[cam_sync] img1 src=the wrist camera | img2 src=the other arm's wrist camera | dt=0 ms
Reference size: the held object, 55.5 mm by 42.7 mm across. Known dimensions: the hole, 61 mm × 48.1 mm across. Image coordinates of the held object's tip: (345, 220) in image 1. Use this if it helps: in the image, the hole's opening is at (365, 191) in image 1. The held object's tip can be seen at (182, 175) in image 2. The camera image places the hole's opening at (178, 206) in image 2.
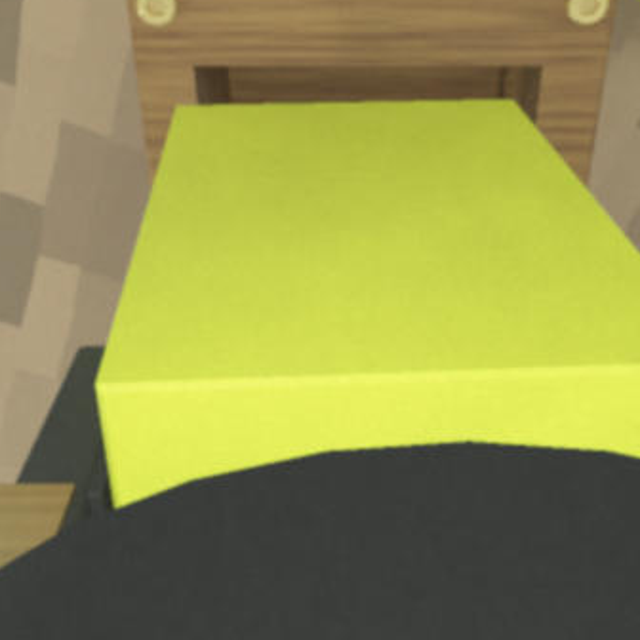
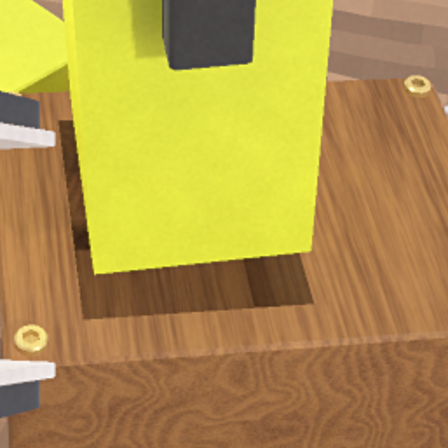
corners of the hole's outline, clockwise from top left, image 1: (193, 65), (542, 65), (514, 299), (215, 298)
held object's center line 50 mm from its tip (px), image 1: (374, 374)
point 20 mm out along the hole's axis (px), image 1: (367, 242)
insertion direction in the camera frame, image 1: [0.02, -0.55, 0.83]
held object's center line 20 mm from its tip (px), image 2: (182, 97)
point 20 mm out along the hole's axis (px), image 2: (185, 139)
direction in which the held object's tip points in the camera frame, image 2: [0.01, 0.73, 0.68]
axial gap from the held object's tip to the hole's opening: 13.2 mm
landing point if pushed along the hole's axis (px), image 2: (178, 219)
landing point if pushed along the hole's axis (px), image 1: (345, 188)
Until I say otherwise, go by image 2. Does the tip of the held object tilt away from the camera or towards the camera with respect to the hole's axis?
towards
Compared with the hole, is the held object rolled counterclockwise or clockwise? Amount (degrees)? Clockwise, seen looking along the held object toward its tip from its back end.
0°
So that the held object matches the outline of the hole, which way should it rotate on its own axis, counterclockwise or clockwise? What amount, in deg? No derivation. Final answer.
0°
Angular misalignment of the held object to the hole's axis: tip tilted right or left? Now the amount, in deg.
right, 5°
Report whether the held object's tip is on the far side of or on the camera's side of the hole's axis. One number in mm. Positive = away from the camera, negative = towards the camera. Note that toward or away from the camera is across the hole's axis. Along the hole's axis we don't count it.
-3.9
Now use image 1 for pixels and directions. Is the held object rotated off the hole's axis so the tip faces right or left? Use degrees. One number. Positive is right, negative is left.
-5
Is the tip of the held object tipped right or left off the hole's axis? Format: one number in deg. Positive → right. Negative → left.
-5
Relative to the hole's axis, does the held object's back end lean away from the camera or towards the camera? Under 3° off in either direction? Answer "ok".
towards
